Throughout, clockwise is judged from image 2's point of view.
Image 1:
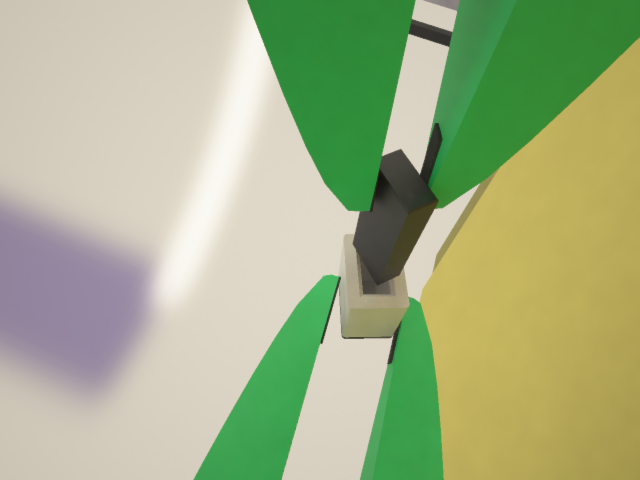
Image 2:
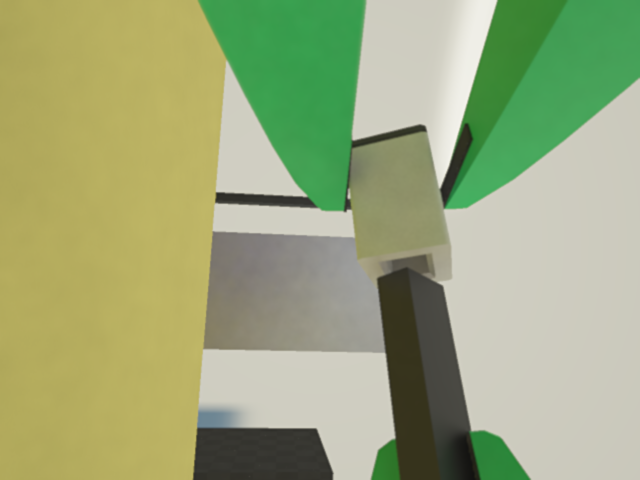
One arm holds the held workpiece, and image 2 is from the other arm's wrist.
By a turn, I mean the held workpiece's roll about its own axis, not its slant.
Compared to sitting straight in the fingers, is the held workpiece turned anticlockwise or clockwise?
anticlockwise
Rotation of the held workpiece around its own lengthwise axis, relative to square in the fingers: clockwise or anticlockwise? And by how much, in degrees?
anticlockwise, 25°
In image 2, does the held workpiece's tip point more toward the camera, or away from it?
away
